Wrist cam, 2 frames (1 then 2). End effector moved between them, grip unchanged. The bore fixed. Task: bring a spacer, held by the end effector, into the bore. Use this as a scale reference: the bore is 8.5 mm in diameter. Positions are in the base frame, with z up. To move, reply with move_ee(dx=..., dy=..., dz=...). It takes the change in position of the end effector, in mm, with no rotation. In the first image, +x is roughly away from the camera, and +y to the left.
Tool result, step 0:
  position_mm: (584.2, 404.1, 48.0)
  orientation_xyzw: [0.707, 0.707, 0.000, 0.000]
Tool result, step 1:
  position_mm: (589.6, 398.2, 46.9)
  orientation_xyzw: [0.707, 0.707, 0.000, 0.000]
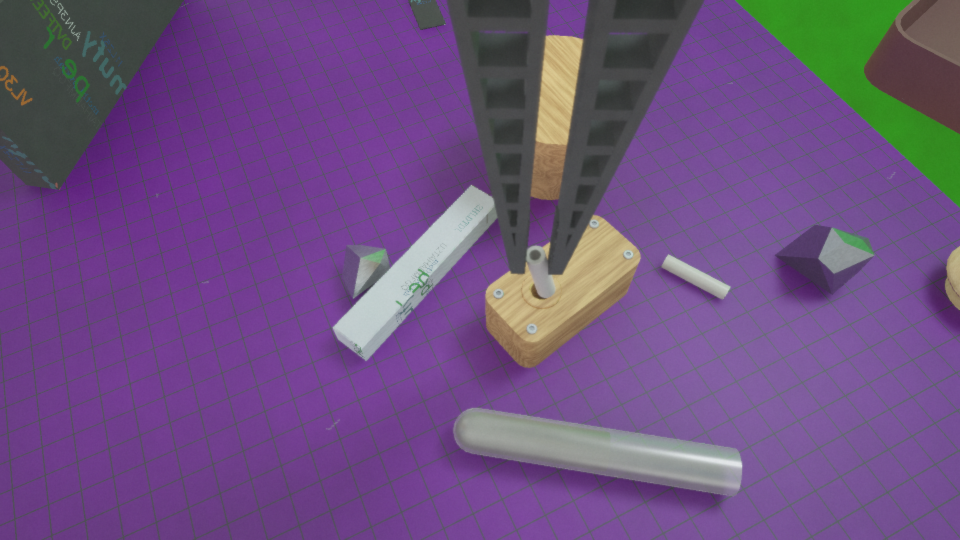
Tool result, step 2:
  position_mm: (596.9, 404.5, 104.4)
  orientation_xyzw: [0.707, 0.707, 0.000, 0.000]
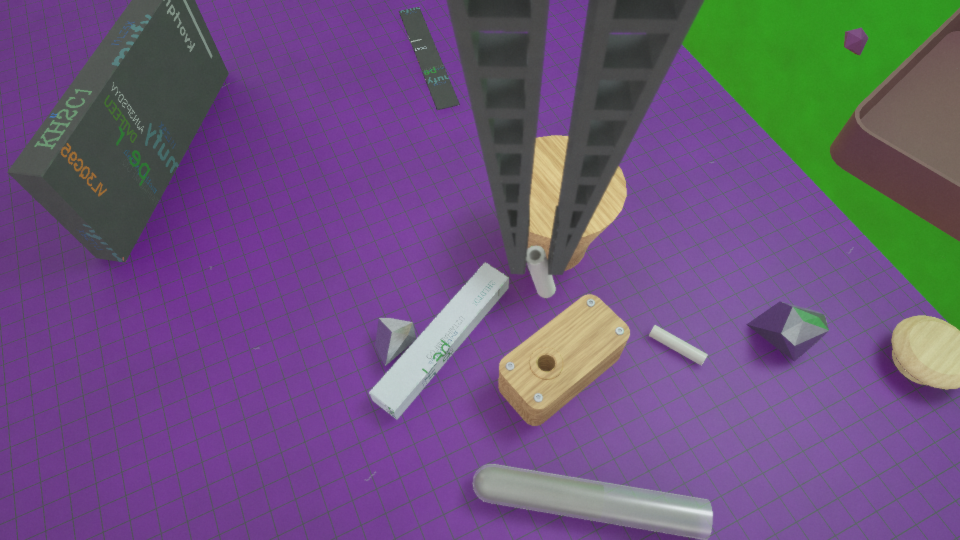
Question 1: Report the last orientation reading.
[0.707, 0.707, 0.000, 0.000]

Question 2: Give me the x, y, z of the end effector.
(596.9, 404.5, 104.4)

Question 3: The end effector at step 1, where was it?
(589.6, 398.2, 46.9)

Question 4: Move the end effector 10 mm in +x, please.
move_ee(dx=10.0, dy=0.0, dz=0.0)
